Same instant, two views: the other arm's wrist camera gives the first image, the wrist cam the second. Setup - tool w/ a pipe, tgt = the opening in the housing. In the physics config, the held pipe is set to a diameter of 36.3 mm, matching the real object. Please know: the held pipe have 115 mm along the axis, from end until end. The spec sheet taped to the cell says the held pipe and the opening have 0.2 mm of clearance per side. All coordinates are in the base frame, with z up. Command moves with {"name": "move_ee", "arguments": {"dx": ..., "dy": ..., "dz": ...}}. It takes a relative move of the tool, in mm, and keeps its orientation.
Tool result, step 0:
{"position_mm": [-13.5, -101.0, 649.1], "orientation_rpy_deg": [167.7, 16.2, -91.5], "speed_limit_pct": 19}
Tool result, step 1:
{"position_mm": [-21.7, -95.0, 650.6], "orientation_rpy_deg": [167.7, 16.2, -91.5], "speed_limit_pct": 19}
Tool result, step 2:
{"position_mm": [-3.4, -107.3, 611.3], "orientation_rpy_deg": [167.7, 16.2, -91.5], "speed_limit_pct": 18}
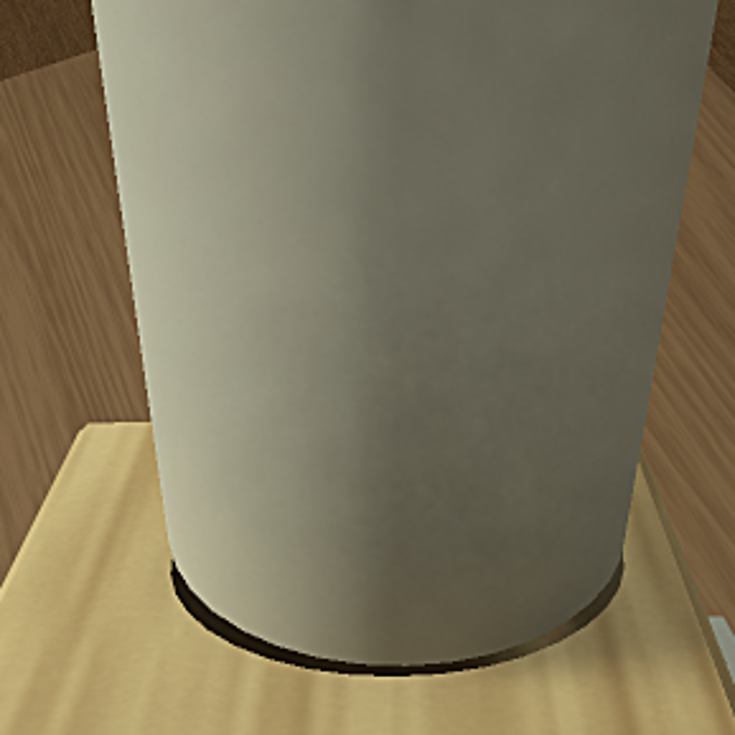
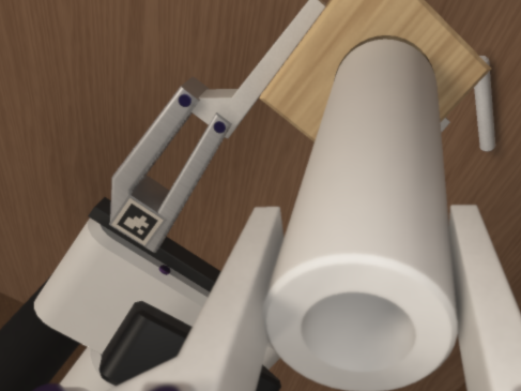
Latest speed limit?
18%

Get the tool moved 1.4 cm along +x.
{"name": "move_ee", "arguments": {"dx": 14.0, "dy": 0.0, "dz": 0.0}}
